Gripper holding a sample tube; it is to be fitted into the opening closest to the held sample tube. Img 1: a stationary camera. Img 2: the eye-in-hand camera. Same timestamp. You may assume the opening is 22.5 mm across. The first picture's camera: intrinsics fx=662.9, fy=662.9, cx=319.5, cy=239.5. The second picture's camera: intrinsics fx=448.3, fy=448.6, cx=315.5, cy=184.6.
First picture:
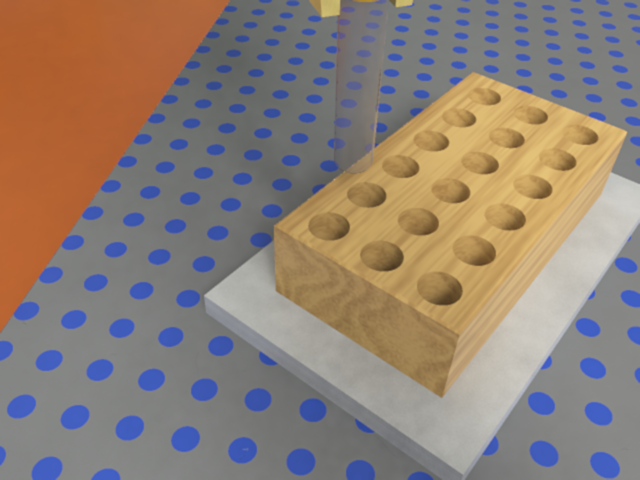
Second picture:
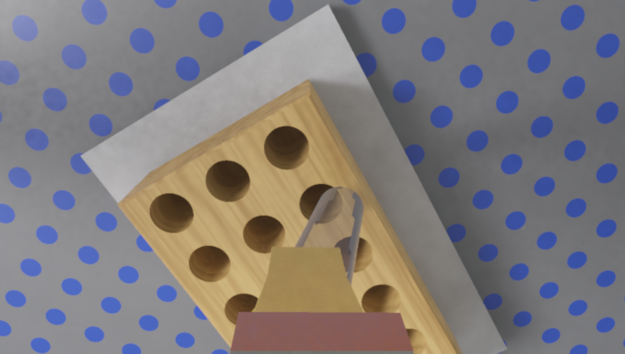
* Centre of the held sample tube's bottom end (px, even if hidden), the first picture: (353, 159)
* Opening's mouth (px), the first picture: (366, 194)
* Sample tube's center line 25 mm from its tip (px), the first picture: (355, 127)
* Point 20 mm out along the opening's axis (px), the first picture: (369, 166)
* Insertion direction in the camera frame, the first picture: [-0.03, 0.72, 0.69]
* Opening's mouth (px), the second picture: (321, 204)
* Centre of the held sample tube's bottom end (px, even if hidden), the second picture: (340, 208)
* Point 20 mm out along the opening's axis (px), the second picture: (322, 220)
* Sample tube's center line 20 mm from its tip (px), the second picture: (336, 221)
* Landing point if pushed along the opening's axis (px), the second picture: (337, 192)
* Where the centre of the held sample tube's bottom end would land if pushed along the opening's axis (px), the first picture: (351, 188)
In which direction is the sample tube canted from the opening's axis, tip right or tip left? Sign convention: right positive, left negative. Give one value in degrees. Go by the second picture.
9.4
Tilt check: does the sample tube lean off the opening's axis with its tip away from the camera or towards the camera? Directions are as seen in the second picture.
Away
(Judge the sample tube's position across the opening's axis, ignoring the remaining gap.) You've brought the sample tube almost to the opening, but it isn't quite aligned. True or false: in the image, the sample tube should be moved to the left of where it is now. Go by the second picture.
True
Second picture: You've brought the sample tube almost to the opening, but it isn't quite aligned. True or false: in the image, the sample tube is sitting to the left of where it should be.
False
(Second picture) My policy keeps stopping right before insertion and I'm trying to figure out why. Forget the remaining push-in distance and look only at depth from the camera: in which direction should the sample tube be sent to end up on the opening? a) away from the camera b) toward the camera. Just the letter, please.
a
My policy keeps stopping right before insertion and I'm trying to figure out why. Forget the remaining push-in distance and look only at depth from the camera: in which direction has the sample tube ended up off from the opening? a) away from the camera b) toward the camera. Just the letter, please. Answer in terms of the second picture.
b
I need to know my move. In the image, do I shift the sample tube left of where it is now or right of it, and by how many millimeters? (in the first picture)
Right of it, 9 mm
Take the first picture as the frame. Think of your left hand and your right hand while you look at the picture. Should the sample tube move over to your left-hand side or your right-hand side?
It should move over to the right-hand side.
